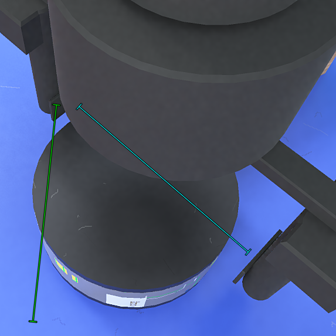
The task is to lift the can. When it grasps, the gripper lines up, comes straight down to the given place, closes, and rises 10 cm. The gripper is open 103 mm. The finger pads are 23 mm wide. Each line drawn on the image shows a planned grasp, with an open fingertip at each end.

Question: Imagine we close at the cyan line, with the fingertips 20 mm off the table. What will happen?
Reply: It's held firmly, and lifts cleanly.
